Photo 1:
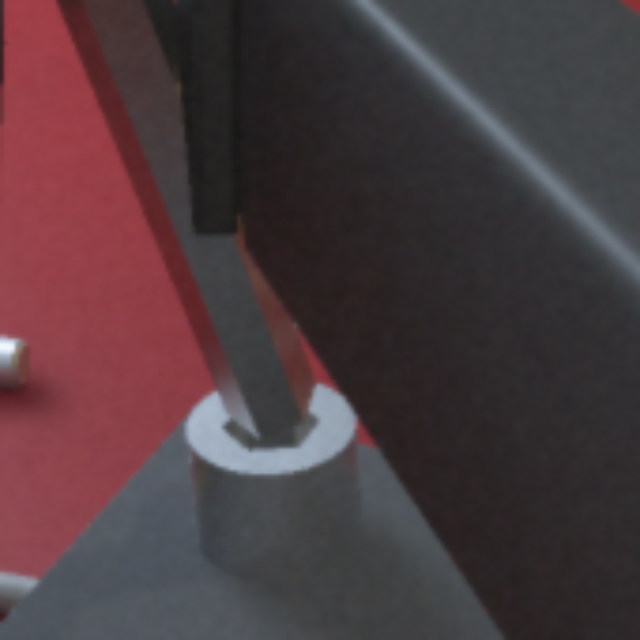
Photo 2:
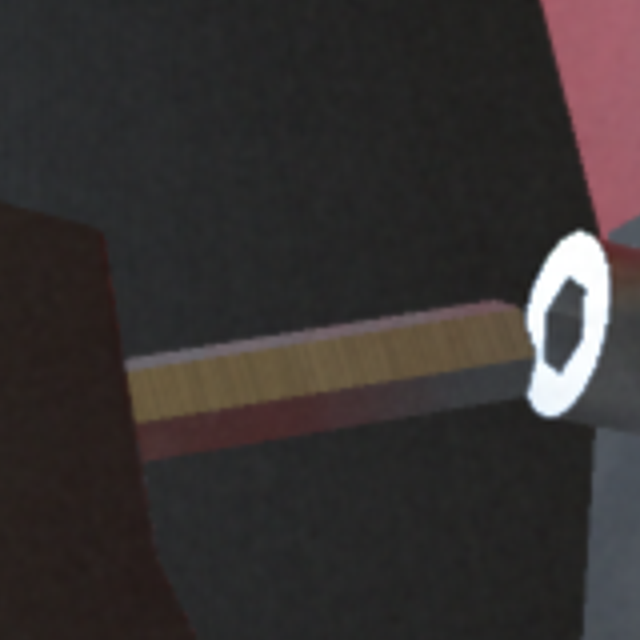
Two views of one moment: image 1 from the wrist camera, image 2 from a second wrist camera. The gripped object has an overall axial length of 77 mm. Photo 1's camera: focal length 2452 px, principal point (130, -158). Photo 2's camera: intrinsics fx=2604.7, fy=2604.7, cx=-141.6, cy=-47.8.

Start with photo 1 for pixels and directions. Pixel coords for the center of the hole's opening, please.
(270, 424)
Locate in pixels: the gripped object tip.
(273, 402)
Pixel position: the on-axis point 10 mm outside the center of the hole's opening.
(260, 292)
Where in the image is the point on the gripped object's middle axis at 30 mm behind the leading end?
(146, 80)
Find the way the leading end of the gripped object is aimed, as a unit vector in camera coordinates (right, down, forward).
[0.28, 0.75, 0.60]
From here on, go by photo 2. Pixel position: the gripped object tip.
(517, 346)
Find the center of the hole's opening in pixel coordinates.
(564, 324)
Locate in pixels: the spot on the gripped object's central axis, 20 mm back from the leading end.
(206, 398)
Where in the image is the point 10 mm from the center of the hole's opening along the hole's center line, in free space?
(411, 288)
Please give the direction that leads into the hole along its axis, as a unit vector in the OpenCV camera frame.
[0.96, 0.24, 0.13]
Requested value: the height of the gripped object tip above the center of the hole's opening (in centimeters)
0.37 cm
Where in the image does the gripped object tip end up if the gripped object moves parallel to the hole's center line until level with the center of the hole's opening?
(574, 360)
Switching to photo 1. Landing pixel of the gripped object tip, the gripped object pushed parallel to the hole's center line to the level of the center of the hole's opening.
(277, 451)
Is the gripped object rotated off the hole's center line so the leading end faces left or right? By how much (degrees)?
right, 11 degrees
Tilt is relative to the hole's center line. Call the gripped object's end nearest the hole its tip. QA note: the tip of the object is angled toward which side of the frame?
Right
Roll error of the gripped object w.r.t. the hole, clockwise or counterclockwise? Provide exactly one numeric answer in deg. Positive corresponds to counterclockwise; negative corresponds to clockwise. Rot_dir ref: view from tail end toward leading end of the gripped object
+8
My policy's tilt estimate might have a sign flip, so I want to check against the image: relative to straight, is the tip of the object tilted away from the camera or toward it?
The tip is tilted away from the camera.
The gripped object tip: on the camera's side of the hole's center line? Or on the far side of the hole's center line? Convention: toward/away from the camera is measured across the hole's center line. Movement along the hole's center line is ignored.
camera's side
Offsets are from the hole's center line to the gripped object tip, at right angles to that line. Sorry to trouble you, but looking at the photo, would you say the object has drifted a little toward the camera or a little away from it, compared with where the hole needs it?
toward
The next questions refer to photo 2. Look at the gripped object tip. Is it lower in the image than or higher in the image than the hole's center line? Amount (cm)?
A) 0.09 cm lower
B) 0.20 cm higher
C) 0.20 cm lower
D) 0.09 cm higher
C
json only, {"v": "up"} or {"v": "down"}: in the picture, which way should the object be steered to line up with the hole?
{"v": "up"}
